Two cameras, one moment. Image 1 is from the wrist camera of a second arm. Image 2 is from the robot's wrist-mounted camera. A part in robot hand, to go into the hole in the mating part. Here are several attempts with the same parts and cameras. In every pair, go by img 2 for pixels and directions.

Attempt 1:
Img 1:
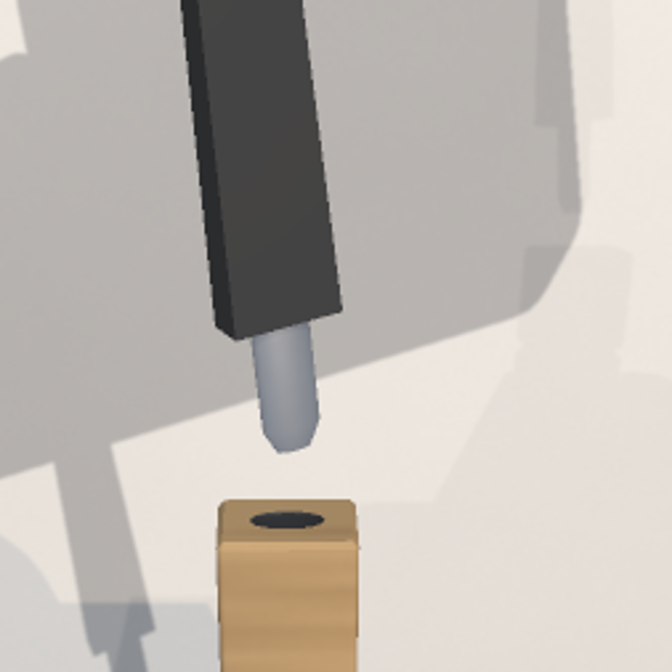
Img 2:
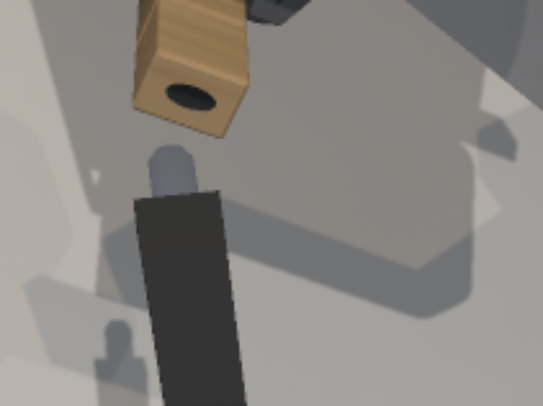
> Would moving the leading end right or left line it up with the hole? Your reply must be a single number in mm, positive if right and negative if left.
1.8
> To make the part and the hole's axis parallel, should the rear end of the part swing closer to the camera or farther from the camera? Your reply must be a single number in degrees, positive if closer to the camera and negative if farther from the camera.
2
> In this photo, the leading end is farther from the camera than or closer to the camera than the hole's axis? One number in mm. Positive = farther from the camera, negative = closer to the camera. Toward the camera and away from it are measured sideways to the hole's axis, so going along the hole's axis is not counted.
3.4
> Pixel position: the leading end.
(169, 149)

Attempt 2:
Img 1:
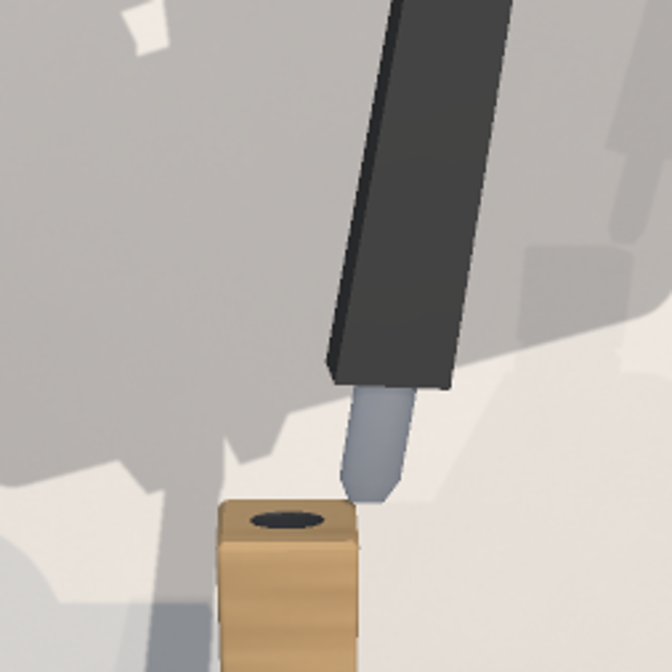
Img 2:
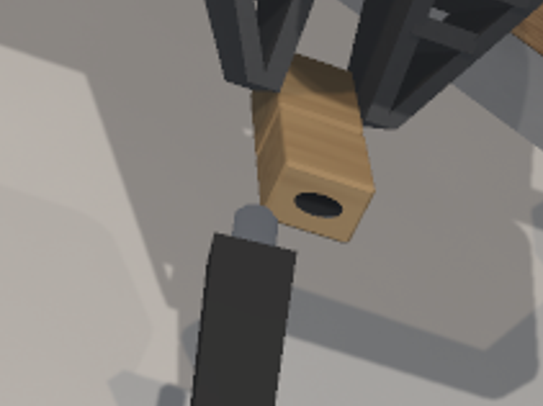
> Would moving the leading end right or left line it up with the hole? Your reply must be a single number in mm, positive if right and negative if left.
5.5
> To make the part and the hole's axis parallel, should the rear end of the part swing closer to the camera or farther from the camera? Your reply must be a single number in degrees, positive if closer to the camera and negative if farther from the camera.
-5
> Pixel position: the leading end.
(257, 209)

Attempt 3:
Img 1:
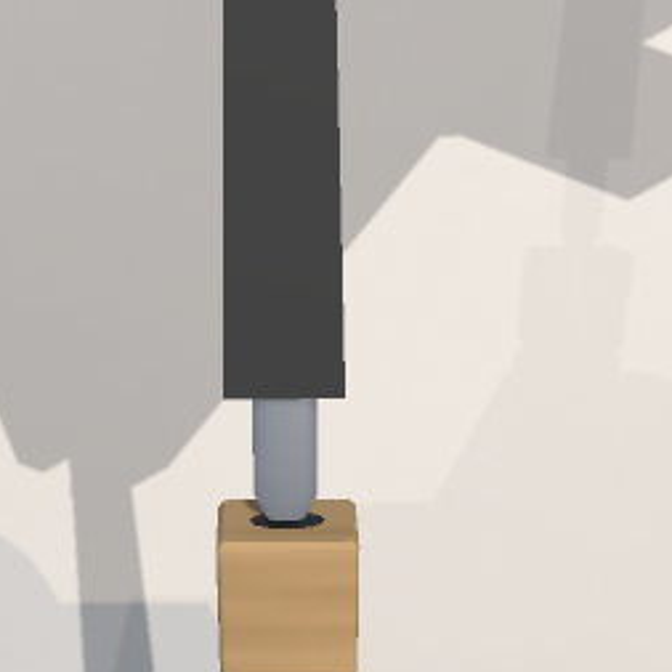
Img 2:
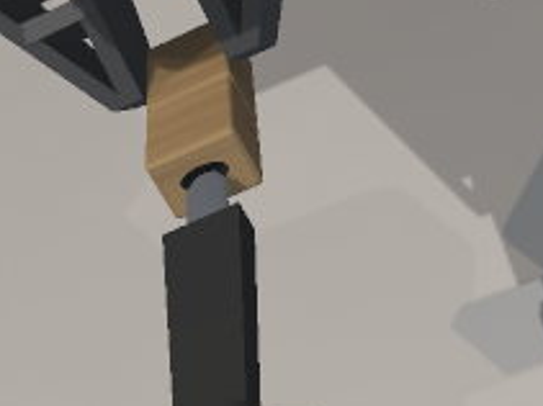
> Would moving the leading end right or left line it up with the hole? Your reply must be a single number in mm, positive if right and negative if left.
-0.1
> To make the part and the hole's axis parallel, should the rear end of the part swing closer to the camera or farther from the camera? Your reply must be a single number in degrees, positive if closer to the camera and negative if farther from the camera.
0
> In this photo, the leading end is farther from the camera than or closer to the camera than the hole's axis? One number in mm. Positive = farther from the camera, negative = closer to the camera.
0.1
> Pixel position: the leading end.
(206, 177)

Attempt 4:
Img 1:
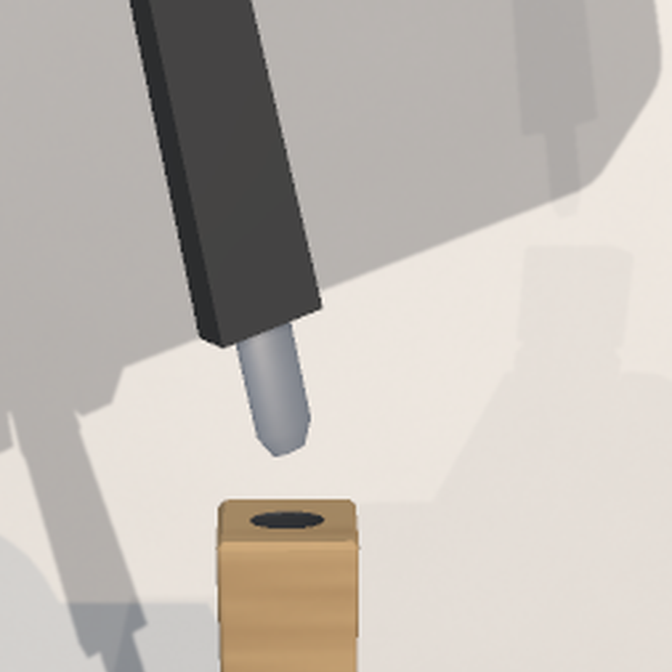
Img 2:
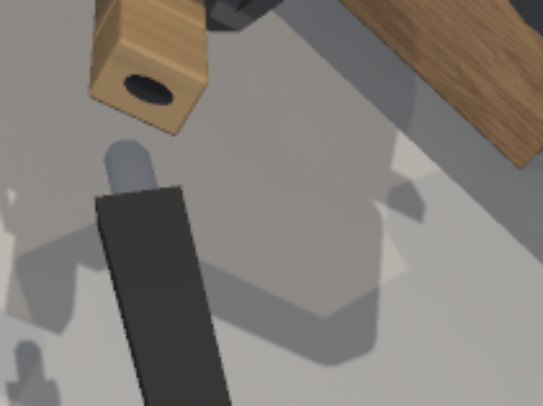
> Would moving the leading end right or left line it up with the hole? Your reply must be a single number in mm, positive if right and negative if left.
2.1
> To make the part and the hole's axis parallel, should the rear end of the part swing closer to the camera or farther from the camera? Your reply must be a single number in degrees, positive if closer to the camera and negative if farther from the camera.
5
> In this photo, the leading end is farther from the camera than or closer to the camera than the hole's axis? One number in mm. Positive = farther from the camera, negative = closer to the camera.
3.9
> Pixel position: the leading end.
(123, 144)

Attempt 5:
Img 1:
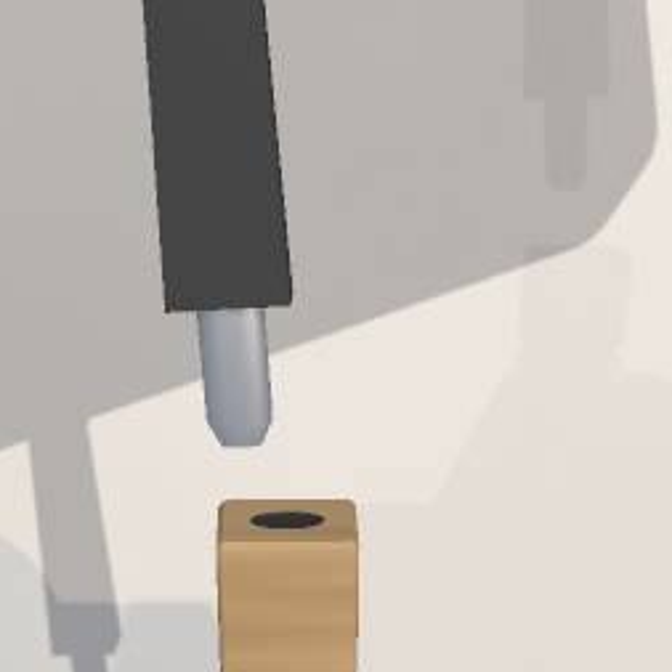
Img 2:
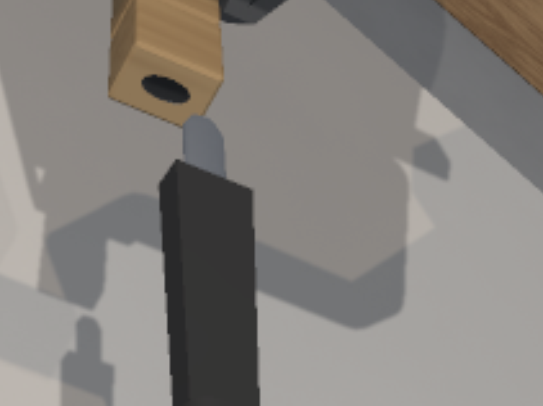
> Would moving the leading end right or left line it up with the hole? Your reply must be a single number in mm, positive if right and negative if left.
-3.2
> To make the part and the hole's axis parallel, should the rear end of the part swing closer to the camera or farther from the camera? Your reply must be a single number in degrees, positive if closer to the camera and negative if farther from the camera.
7
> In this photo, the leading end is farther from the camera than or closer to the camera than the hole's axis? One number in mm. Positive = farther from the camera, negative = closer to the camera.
-0.3
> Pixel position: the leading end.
(202, 121)

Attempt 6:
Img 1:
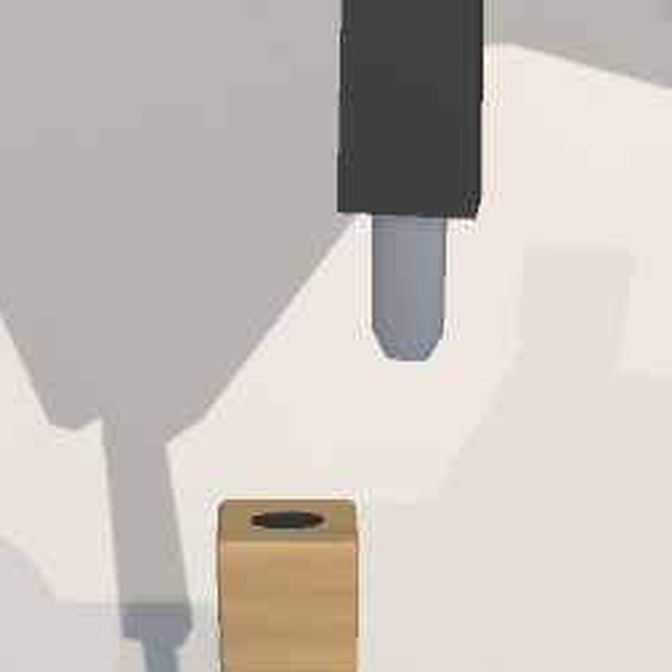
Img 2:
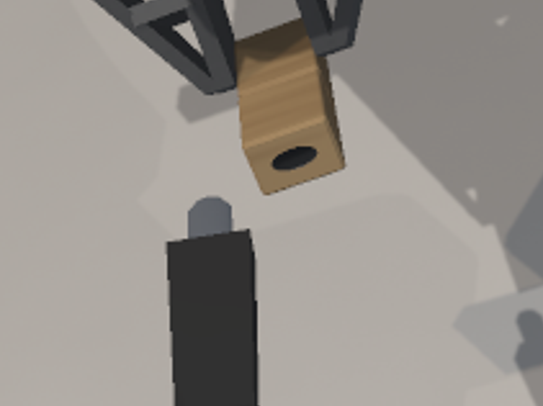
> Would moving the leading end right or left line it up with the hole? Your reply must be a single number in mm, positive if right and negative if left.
8.4
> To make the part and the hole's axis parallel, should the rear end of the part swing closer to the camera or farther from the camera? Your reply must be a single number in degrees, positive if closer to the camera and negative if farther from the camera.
-3
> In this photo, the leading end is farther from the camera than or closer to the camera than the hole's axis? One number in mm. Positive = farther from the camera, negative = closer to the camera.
-4.5
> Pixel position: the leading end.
(209, 201)
